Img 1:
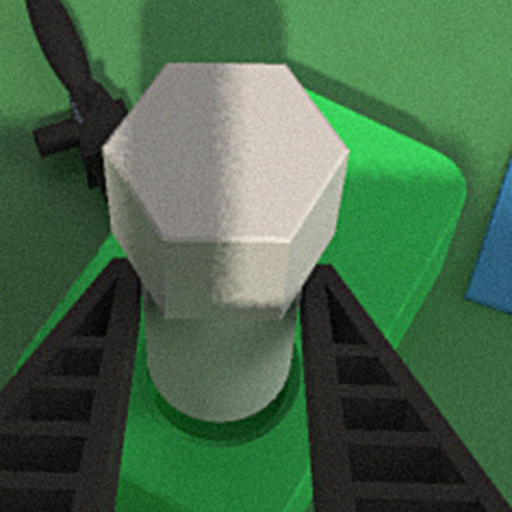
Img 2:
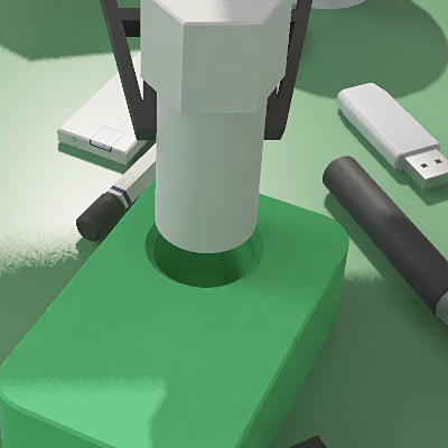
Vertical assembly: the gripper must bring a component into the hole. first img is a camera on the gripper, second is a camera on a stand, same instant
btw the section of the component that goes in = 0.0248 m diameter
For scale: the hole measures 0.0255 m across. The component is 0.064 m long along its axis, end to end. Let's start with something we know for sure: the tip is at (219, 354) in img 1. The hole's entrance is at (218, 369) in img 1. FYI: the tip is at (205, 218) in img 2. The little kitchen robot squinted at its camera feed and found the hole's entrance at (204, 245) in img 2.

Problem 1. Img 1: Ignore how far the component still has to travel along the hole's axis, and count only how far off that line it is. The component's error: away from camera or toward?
Toward the camera.

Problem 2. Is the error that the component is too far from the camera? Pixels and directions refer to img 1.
No
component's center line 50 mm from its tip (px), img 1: (224, 204)
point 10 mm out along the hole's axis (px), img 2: (206, 214)
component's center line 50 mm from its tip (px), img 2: (214, 45)
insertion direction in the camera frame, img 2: [-0.05, 0.81, 0.59]
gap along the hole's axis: 8.2 mm
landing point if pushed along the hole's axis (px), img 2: (204, 242)
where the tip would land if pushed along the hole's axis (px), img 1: (218, 374)
